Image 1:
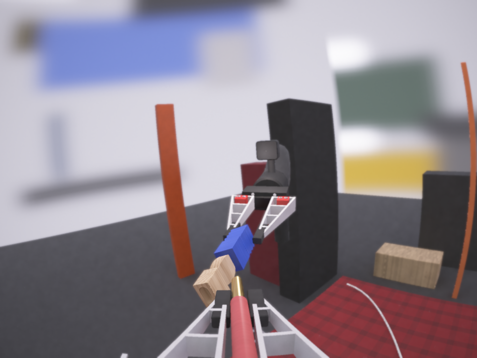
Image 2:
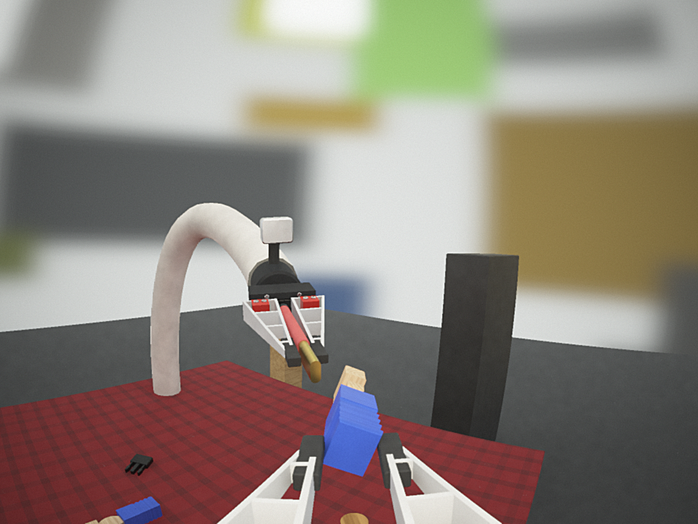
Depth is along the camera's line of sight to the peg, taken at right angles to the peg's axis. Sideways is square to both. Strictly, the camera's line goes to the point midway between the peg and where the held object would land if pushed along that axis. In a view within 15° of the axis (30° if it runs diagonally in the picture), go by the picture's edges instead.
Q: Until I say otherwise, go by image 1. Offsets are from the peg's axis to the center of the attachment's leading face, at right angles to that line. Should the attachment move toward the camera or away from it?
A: toward

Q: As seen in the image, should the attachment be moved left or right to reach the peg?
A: Right

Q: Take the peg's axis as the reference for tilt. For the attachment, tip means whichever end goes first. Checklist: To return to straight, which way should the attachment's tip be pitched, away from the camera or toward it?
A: The tip should be pitched 17° toward the camera.

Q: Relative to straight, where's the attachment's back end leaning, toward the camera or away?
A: It's leaning toward the camera.

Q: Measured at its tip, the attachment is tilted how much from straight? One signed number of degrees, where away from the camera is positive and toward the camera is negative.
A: +17°

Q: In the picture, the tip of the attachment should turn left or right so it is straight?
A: right
